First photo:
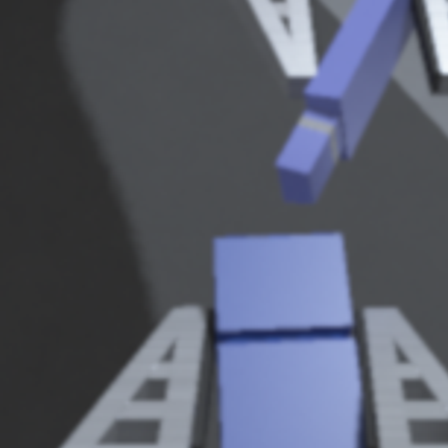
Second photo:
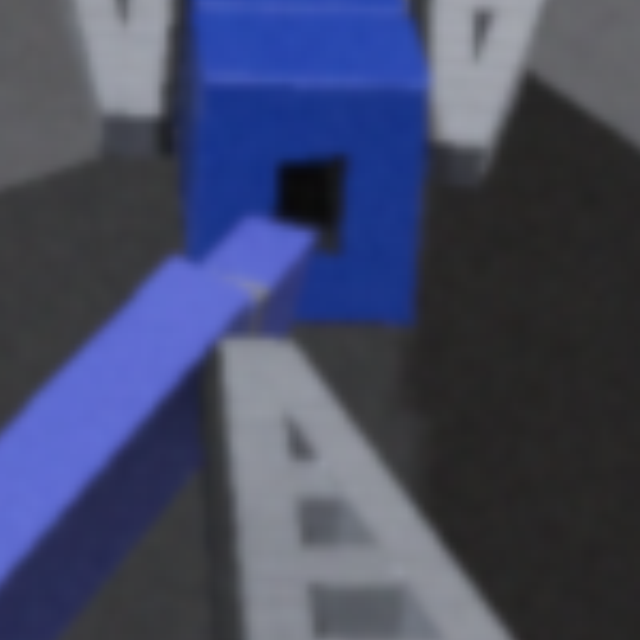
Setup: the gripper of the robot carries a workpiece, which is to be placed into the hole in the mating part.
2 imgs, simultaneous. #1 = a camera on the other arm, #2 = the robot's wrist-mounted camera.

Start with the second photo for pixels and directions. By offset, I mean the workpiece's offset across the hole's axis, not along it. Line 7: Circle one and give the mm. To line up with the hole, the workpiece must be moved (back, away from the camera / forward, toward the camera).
Back, away from the camera, 2.1 mm

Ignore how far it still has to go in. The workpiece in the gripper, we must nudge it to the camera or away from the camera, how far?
Away from the camera, 2.1 mm.

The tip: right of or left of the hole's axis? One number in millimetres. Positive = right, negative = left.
-2.9

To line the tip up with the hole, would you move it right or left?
Right
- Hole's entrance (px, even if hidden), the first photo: (275, 276)
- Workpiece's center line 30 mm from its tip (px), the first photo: (371, 44)
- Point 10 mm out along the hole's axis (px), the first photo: (270, 210)
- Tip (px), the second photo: (271, 267)
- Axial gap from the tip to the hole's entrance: 12.6 mm

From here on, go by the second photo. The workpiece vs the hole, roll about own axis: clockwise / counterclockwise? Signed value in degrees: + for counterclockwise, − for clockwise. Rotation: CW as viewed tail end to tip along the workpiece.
-11.2

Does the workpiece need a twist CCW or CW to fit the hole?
It needs an 11.2° twist CCW.
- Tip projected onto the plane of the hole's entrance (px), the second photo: (259, 182)
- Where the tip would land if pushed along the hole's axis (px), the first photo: (303, 268)

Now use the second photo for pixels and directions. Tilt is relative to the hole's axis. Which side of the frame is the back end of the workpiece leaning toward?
Left

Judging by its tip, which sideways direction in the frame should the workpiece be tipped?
Left
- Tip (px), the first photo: (295, 186)
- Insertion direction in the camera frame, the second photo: [-0.01, -0.38, 0.93]
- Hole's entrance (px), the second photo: (309, 204)
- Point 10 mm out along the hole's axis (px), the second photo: (322, 271)
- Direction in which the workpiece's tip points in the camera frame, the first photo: [-0.34, 0.68, -0.64]
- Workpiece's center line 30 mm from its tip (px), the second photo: (43, 524)

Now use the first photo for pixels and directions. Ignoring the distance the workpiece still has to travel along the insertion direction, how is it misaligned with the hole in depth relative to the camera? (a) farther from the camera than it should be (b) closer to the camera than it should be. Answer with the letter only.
b

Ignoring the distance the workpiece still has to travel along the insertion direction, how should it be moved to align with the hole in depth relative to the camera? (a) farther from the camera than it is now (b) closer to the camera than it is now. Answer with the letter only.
a

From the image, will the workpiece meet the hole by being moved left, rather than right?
Yes

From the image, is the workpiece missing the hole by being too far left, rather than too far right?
No
